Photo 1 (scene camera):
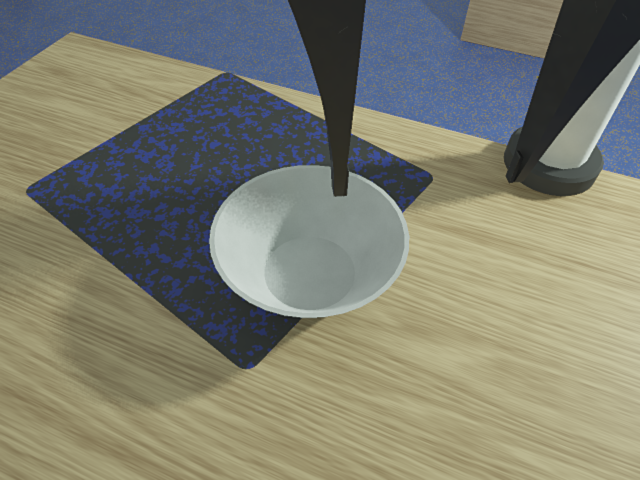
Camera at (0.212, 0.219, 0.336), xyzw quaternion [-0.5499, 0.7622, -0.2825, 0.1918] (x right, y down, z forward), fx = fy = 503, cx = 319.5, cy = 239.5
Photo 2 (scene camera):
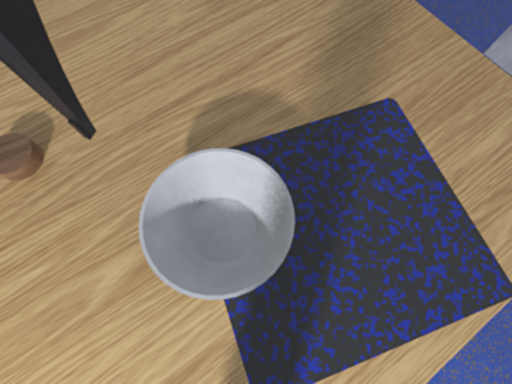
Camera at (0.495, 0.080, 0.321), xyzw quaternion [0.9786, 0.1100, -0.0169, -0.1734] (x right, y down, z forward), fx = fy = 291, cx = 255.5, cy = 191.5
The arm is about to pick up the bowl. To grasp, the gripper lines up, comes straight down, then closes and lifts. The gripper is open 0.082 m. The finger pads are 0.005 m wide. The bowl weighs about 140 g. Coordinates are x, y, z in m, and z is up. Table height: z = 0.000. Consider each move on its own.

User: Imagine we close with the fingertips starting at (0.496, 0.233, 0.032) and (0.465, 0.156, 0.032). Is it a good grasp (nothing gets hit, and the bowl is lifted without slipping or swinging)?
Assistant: No

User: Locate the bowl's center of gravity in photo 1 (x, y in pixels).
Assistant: (309, 256)

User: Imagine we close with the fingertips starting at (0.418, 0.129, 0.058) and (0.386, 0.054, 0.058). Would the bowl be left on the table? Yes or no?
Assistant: Yes
